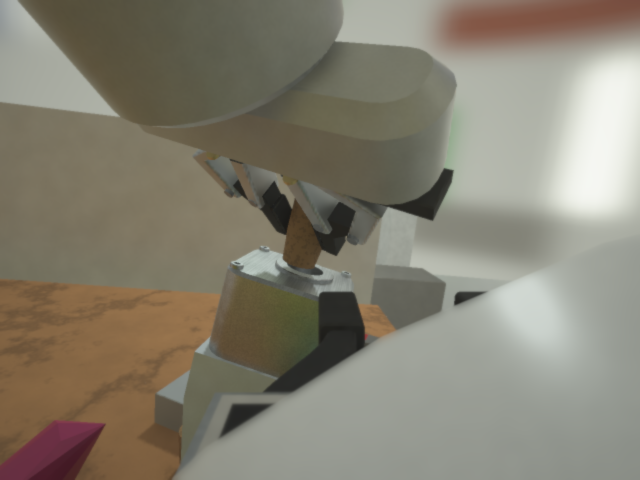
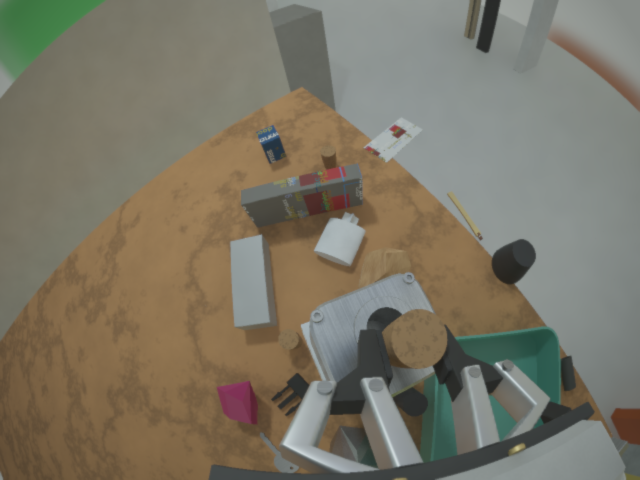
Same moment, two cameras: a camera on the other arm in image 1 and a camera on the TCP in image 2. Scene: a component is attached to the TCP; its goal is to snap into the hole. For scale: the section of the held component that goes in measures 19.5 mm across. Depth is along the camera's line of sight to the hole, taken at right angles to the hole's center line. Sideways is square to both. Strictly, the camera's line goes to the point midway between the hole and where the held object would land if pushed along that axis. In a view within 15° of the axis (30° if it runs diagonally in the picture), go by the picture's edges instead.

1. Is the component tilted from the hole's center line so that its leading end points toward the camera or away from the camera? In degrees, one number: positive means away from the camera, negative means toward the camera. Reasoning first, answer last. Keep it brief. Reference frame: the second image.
Leading end at (392, 347)
30 mm back along its center line: (419, 338)
If it were straight, that would be at (416, 336)
The difference has a component of 1.1 px away from the camera
At about 2.75 px/mm, that's 1.1 / 2.75 = 0.4 mm
Its tail end leans asin(0.4 / 30) = 1° that way, so its leading end points toward the camera
=> -1
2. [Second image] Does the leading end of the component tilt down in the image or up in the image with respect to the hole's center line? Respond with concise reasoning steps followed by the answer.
Leading end at (392, 347)
30 mm back along its center line: (419, 338)
If it were straight, that would be at (416, 336)
The difference has a component of 3.5 px down in the image
At about 2.87 px/mm, that's 3.5 / 2.87 = 1.2 mm
Its tail end leans asin(1.2 / 30) = 2° that way, so its leading end points up in the image
=> up
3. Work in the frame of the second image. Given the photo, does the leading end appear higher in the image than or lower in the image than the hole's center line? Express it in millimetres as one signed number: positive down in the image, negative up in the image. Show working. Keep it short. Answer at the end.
Leading end at (392, 347), hole at (387, 327)
Gap along the axis ≈ 4.4 mm
Pushed straight in, it lands at (390, 348)
Its miss has a component of 19.1 px down in the image
Scale that way ≈ 2.14 px/mm
Offset = 19.1 / 2.14 = 8.9 mm
=> 8.9
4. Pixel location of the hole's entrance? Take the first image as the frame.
(305, 267)
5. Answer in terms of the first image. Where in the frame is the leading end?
(298, 262)
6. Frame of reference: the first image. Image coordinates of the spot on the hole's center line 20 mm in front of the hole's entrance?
(315, 231)
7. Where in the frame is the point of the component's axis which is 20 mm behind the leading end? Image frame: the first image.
(310, 223)
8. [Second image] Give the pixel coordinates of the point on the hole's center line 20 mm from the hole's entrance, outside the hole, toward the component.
(400, 318)
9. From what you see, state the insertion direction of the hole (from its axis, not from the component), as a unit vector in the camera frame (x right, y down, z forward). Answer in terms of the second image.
[-0.03, 0.48, 0.88]
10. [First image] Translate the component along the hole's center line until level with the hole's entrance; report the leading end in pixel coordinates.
(296, 270)
